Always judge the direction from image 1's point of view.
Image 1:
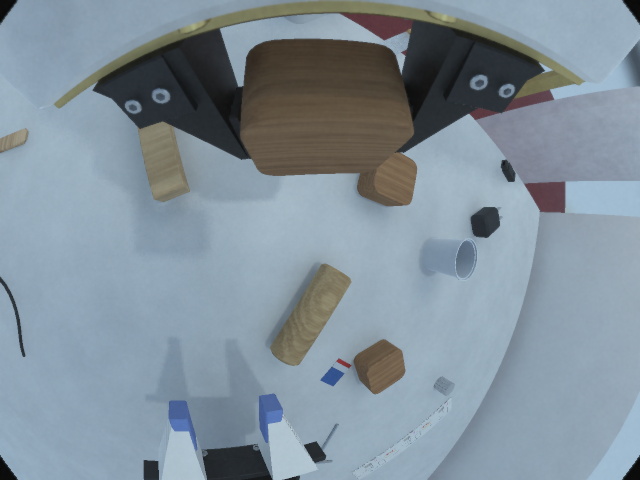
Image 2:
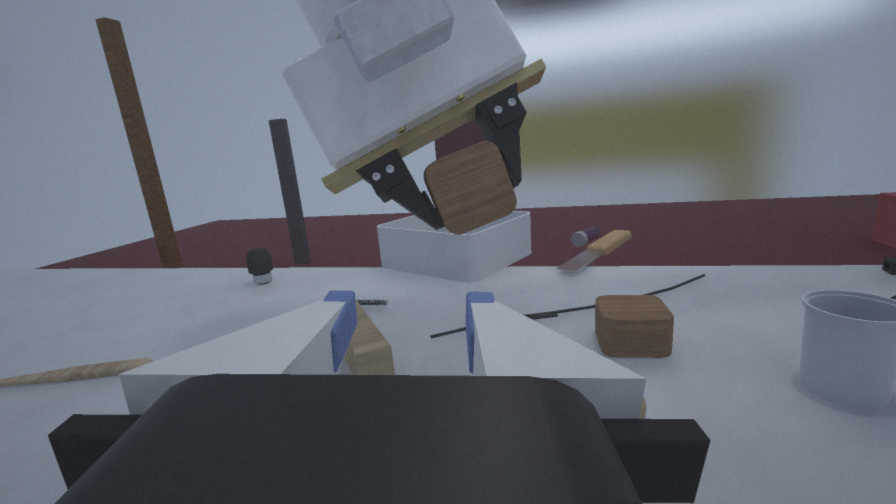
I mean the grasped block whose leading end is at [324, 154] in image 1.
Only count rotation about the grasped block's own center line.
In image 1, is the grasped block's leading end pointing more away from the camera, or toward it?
Toward

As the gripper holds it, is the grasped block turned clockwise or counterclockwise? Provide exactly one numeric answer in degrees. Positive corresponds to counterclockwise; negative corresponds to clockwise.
-6

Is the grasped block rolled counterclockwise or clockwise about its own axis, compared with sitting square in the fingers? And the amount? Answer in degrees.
Clockwise, 6°
